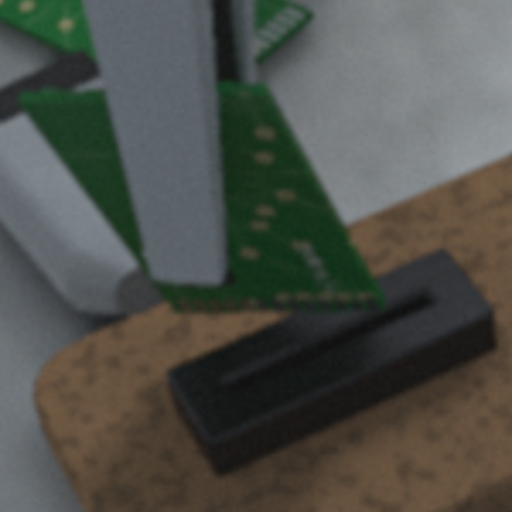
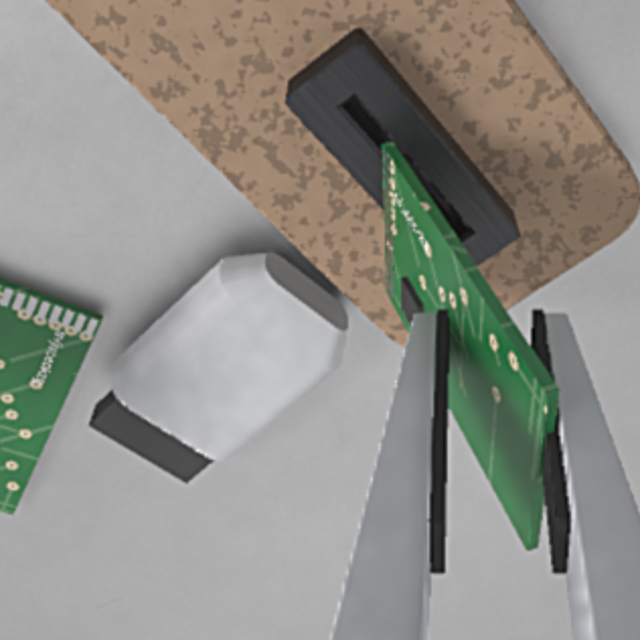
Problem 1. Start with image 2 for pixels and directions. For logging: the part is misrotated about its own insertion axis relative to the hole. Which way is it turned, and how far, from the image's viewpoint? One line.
clockwise 36 degrees

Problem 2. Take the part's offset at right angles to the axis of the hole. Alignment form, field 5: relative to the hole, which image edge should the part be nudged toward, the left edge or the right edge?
Right edge

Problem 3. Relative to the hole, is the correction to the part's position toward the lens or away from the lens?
Toward the lens

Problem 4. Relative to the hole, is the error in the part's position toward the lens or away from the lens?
Away from the lens

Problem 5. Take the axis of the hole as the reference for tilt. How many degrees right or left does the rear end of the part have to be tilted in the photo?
17° left.

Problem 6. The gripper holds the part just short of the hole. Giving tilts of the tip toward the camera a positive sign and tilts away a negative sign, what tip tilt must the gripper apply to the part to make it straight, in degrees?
-7°

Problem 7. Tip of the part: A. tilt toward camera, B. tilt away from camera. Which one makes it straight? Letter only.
B
